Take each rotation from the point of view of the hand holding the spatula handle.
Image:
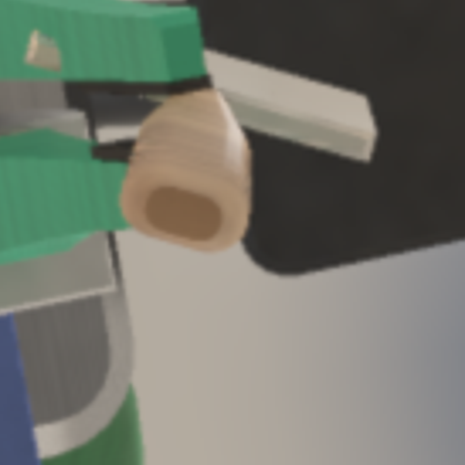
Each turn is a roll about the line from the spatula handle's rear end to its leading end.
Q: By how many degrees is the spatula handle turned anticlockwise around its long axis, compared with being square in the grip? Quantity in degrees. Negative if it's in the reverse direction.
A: 25.5
